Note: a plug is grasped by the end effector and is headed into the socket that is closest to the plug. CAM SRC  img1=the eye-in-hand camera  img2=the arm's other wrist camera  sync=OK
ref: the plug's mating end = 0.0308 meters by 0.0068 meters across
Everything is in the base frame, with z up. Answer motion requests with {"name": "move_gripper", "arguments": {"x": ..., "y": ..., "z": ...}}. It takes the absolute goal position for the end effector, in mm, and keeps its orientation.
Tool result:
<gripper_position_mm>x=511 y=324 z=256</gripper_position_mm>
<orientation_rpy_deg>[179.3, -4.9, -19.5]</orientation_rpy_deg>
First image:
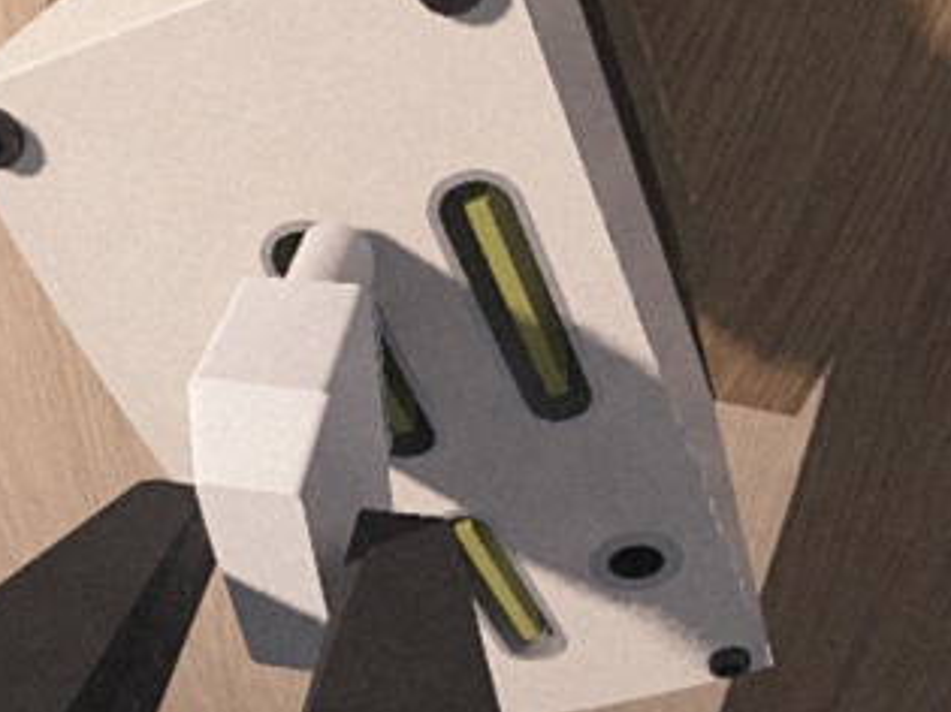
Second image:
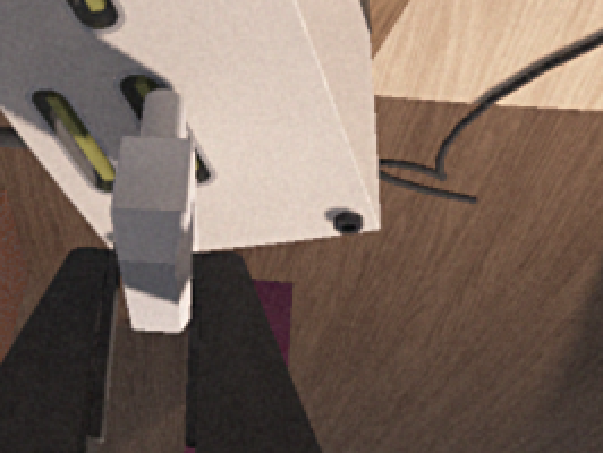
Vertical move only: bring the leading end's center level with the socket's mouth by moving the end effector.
{"name": "move_gripper", "arguments": {"x": 511, "y": 324, "z": 254}}
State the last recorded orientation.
[179.3, -4.9, -19.5]
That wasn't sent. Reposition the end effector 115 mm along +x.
{"name": "move_gripper", "arguments": {"x": 626, "y": 324, "z": 256}}
